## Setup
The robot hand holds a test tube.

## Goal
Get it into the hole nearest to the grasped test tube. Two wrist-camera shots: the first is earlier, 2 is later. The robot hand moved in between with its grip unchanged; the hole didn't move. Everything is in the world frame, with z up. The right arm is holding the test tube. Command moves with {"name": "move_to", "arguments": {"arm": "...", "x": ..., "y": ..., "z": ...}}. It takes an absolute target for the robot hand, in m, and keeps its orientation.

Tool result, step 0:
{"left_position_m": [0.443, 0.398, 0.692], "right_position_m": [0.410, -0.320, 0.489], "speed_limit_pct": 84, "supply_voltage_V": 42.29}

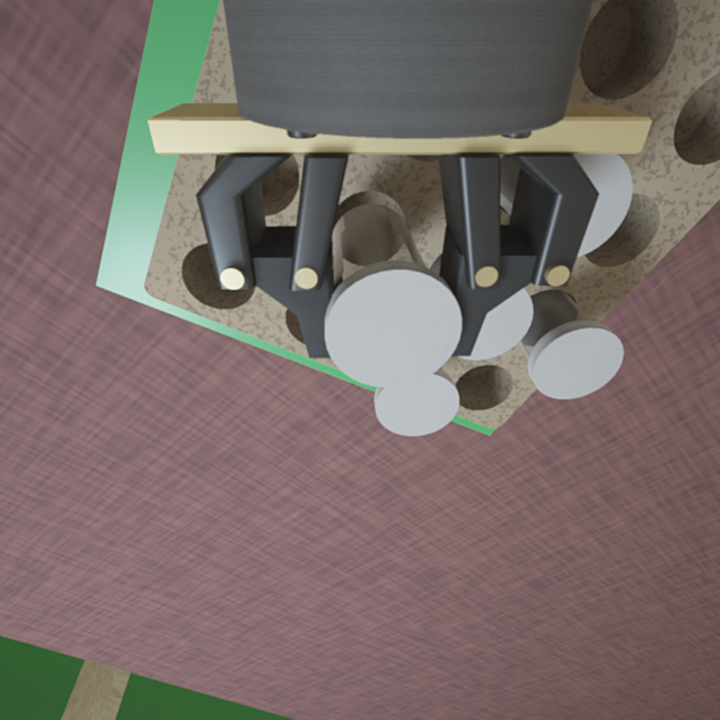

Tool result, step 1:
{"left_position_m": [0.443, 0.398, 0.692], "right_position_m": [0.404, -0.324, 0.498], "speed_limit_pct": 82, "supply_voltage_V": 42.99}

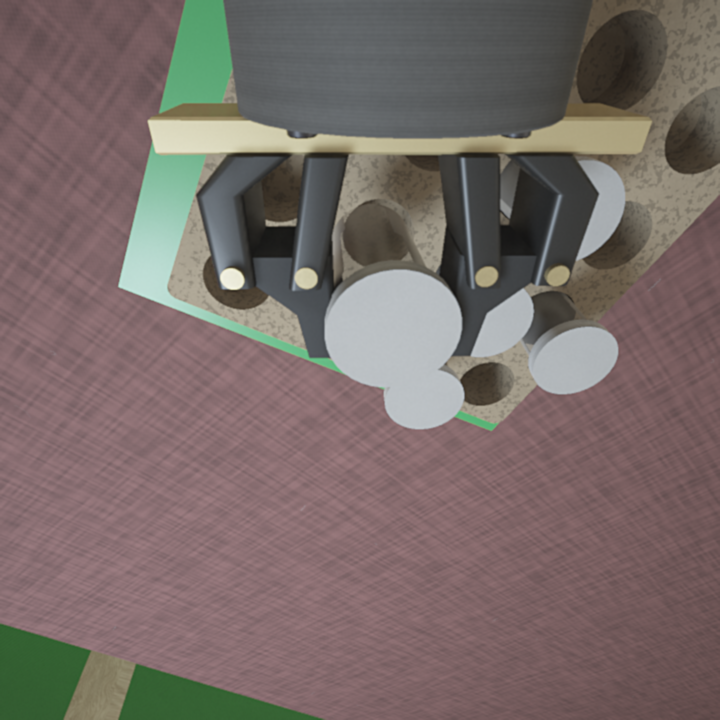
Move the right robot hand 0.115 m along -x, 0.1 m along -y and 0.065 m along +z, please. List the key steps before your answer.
Now at [0.404, -0.324, 0.498]
Move by [-0.115, -0.100, 0.065]
x: 0.404 - 0.115 = 0.289
y: -0.324 - 0.100 = -0.424
z: 0.498 + 0.065 = 0.563
Answer: {"name": "move_to", "arguments": {"arm": "right", "x": 0.289, "y": -0.424, "z": 0.563}}

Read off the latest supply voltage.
42.99 V
